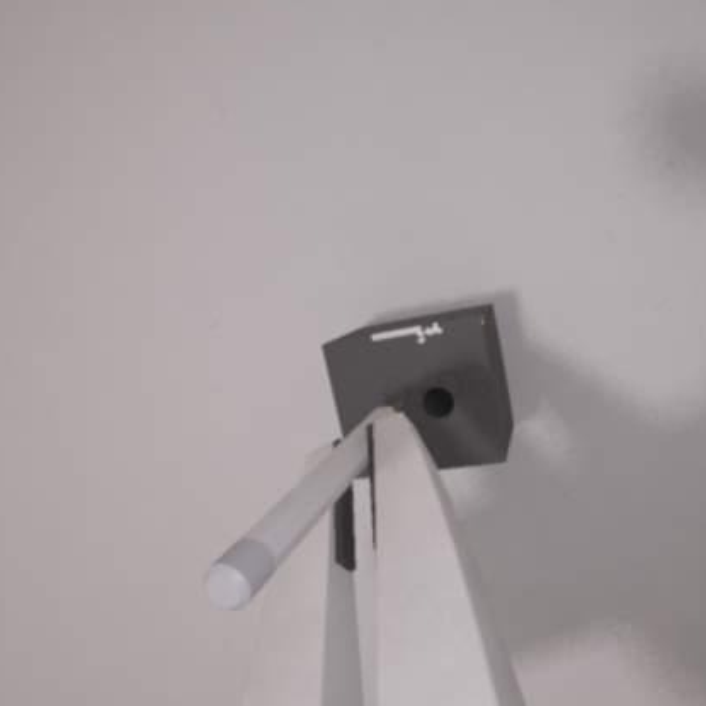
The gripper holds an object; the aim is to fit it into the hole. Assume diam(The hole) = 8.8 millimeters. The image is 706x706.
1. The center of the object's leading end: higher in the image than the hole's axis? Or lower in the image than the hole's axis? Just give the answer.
lower

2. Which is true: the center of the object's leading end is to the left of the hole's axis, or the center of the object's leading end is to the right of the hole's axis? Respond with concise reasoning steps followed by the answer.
Leading end at (400, 403), hole at (438, 402)
Gap along the axis ≈ 0.2 mm
Pushed straight in, it lands at (400, 403)
Its miss has a component of 37.4 px to the left
Scale that way ≈ 3.64 px/mm
Offset = 37.4 / 3.64 = 10.3 mm
=> left

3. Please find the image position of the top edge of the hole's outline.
(439, 387)

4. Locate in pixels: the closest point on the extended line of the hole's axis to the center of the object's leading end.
(438, 403)
